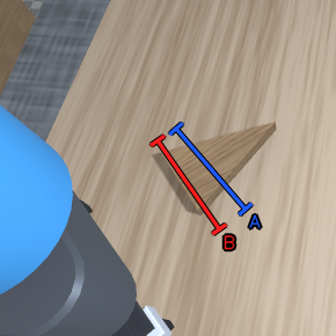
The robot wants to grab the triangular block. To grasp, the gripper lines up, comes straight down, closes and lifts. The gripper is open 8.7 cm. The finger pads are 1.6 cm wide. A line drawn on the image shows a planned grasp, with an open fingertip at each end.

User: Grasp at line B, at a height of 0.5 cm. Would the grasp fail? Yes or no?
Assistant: No
